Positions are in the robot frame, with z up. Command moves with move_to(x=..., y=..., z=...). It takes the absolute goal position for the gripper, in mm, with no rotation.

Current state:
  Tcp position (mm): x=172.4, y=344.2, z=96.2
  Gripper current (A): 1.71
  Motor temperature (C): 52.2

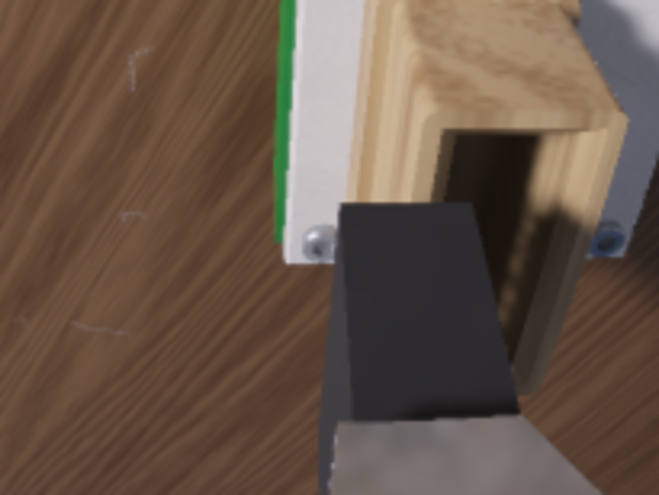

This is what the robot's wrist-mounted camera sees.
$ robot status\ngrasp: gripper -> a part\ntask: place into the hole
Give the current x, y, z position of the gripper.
x=172.4, y=344.2, z=96.2

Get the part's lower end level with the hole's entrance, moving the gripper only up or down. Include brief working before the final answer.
Now at x=172.4, y=344.2, z=96.2
Move by x=0.0, y=0.0, z=-7.1
x: 172.4 + 0.0 = 172.4
y: 344.2 + 0.0 = 344.2
z: 96.2 - 7.1 = 89.1
Answer: move_to(x=172.4, y=344.2, z=89.1)

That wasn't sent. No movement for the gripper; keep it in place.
move_to(x=172.4, y=344.2, z=96.2)
